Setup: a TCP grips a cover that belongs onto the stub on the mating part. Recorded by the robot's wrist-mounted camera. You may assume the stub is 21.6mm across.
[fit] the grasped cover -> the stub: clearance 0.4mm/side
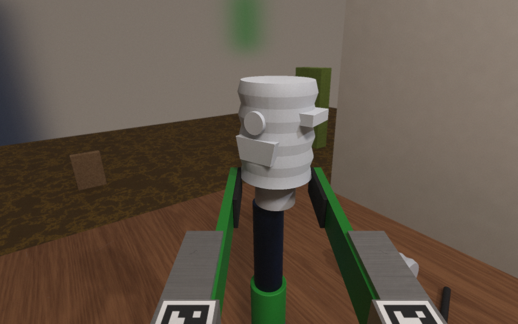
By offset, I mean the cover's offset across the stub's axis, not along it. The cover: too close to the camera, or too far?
Too close

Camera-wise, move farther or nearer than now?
Farther

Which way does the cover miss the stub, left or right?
right

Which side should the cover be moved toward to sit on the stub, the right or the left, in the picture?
left
